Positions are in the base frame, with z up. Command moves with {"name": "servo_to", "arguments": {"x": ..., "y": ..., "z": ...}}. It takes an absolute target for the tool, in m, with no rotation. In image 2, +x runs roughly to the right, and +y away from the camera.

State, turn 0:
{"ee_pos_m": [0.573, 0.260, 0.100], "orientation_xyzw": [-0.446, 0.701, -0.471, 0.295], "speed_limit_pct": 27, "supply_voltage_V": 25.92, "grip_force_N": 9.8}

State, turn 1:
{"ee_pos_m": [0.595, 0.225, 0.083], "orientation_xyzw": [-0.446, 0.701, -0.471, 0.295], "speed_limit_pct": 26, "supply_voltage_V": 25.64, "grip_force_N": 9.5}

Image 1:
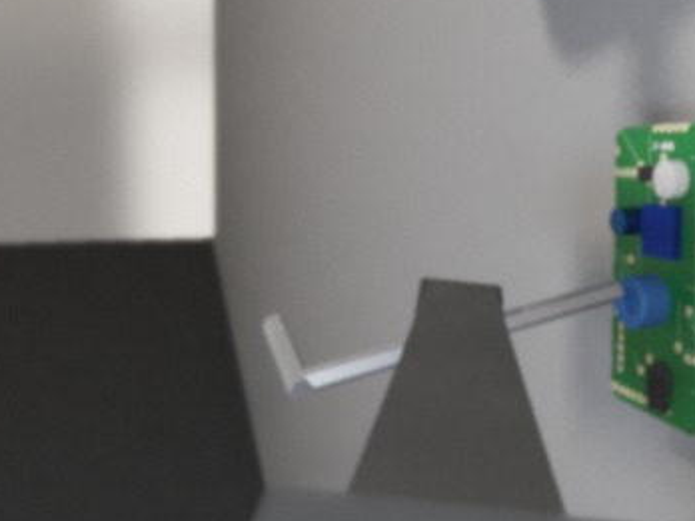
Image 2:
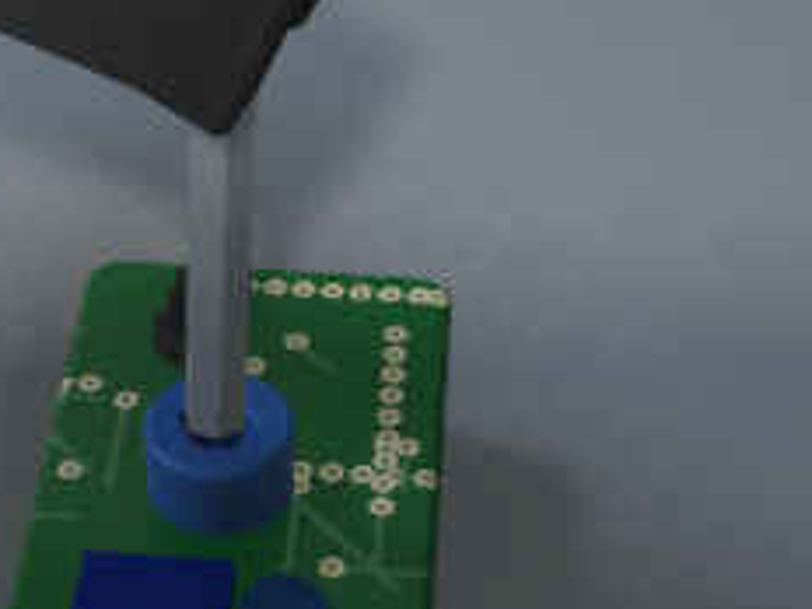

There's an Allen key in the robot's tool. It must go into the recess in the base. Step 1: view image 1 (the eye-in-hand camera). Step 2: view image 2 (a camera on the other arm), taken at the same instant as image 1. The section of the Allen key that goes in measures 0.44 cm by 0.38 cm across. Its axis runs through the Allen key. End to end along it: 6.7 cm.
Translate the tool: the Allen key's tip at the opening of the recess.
{"name": "servo_to", "arguments": {"x": 0.595, "y": 0.228, "z": 0.081}}
